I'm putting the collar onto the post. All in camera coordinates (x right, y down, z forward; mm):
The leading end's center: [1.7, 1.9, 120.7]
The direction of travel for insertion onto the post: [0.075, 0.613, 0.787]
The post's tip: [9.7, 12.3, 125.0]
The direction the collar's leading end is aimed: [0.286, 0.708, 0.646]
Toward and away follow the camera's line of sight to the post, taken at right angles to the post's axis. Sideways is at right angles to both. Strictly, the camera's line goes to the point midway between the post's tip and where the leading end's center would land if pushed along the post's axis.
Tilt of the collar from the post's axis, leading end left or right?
right
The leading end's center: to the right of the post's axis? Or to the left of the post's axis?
left
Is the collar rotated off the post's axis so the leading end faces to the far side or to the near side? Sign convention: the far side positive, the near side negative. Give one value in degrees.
-10
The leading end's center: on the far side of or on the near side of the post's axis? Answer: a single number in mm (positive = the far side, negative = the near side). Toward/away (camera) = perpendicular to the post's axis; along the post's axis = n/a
6
